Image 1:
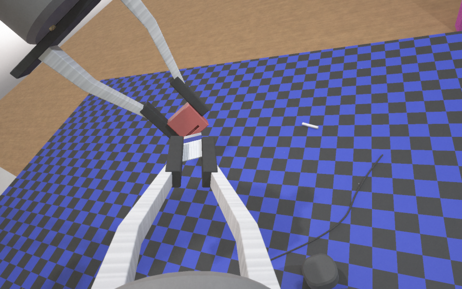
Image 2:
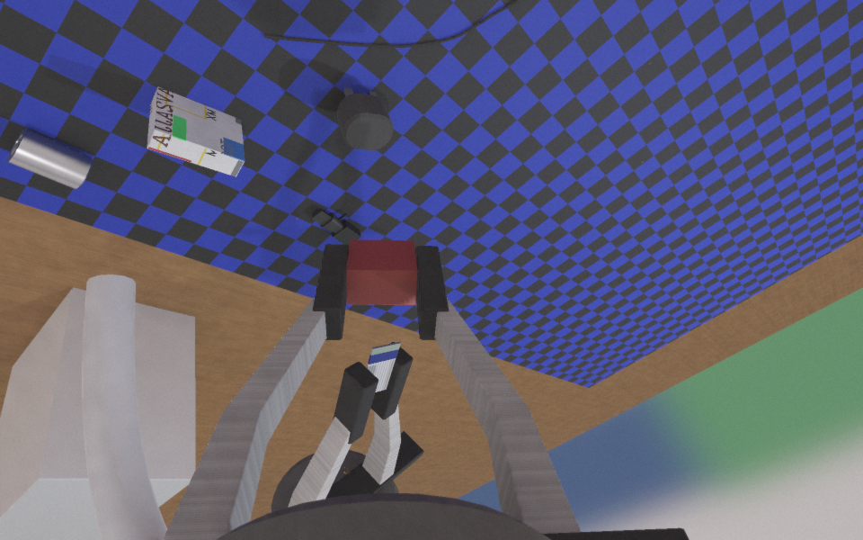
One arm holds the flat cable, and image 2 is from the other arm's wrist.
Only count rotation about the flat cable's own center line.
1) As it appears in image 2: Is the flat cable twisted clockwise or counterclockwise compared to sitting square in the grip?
clockwise
